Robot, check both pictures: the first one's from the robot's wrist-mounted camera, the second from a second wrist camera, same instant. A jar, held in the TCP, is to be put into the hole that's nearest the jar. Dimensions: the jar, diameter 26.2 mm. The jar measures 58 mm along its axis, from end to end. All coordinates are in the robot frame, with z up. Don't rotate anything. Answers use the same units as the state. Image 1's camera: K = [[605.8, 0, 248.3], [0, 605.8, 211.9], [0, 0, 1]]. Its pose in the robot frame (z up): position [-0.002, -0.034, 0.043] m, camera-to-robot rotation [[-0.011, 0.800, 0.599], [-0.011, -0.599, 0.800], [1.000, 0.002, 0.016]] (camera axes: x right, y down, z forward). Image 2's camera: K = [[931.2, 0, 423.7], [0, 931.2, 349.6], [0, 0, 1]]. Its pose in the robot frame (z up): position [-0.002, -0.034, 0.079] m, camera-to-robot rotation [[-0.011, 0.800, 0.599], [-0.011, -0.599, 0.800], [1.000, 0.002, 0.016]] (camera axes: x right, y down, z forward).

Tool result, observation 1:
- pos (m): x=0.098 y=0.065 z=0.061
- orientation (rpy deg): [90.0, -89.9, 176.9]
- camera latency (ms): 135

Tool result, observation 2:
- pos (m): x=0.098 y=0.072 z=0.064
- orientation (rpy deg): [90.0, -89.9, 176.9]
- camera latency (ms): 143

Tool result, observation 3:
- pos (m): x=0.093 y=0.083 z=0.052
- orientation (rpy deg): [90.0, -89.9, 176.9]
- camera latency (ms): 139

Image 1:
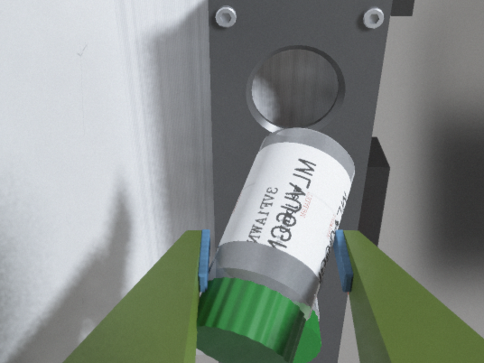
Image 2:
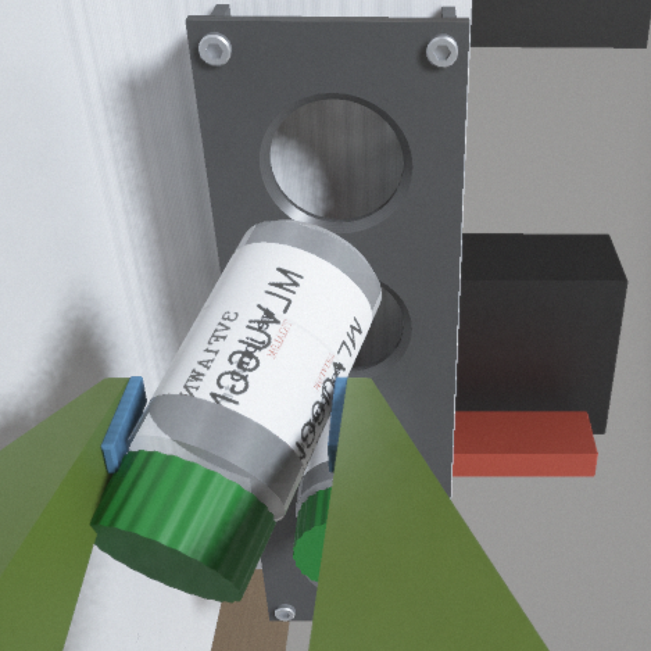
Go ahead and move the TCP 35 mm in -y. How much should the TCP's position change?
x=0.000 y=-0.035 z=0.000
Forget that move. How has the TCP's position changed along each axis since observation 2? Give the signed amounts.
x=-0.005 y=0.011 z=-0.012
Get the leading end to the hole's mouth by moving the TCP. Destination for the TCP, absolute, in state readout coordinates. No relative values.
x=0.098 y=0.132 z=0.052
